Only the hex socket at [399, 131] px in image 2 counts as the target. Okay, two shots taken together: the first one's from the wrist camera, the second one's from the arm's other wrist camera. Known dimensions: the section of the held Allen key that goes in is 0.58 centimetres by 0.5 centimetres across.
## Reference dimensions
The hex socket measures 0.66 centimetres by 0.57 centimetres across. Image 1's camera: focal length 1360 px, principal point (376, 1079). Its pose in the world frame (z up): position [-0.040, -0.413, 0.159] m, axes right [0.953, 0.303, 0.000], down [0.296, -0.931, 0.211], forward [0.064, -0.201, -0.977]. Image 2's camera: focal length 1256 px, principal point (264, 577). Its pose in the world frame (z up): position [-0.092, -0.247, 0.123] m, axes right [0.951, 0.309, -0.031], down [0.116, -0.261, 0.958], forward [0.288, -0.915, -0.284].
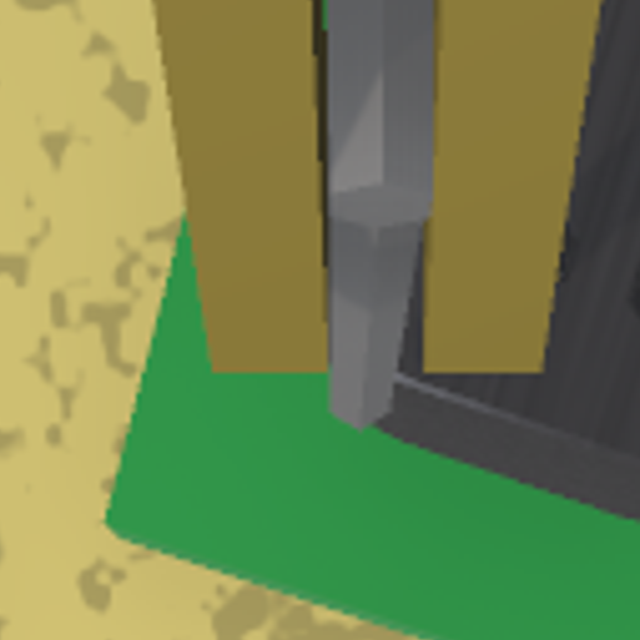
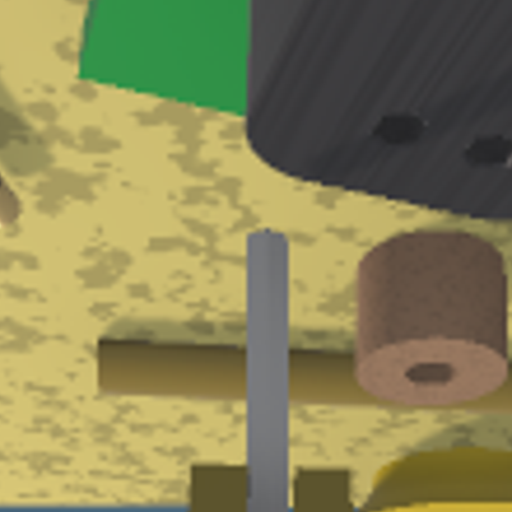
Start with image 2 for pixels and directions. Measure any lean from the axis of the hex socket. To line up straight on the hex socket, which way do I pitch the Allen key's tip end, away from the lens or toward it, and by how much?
Away from the lens, 2°
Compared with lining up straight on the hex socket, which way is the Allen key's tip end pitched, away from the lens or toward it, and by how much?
Toward the lens, 2°
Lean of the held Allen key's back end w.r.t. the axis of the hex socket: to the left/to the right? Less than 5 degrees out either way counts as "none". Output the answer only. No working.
none
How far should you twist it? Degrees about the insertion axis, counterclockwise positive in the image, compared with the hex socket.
-18
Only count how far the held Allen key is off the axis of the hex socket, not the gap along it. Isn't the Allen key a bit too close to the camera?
No
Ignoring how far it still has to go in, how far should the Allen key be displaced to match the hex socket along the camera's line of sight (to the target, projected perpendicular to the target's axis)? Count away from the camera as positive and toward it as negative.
-12.8 mm
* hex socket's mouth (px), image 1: (538, 245)
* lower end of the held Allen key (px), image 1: (359, 394)
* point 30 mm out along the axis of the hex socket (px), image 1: (592, 66)
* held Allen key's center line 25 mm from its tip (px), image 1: (367, 298)
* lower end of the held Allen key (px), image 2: (267, 238)
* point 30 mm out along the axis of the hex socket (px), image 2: (399, 361)
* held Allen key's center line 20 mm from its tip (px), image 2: (267, 383)
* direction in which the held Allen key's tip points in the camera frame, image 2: [0.00, -0.97, 0.26]
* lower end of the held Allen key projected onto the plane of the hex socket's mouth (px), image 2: (269, 193)
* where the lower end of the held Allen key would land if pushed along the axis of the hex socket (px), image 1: (360, 415)
